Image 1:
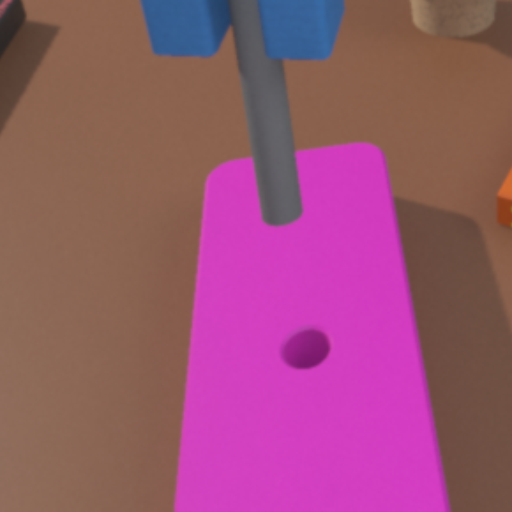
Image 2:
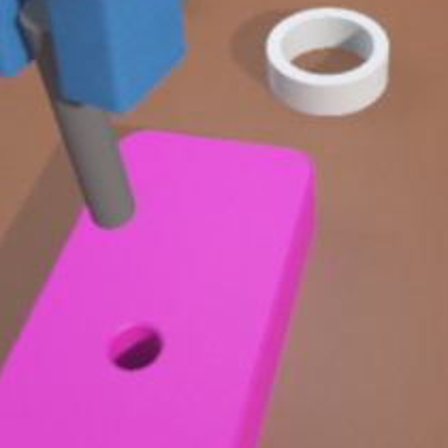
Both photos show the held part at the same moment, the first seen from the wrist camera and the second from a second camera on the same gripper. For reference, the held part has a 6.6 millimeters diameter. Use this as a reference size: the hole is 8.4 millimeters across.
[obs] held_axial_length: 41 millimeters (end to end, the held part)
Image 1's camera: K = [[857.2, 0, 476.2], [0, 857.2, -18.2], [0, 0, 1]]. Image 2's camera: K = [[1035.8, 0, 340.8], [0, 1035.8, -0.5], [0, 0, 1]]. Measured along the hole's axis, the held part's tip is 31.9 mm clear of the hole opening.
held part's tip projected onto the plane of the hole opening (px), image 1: (303, 348)
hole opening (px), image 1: (306, 346)
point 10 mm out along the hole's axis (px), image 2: (127, 307)
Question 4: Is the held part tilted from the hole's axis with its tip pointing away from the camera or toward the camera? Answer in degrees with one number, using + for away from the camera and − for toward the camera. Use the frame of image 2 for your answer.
8
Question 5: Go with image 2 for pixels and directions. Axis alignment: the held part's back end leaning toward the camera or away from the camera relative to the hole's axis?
toward
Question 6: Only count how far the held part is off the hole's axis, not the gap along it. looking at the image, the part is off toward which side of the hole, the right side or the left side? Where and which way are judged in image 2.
the right side
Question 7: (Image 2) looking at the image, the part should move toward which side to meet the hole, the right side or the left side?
the left side
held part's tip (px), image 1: (282, 214)
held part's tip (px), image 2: (113, 210)
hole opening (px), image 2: (135, 345)
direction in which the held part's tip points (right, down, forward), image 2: [0.03, 0.70, 0.71]
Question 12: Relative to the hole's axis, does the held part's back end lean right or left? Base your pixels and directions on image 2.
left
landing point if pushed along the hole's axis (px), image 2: (139, 345)
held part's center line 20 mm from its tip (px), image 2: (85, 124)
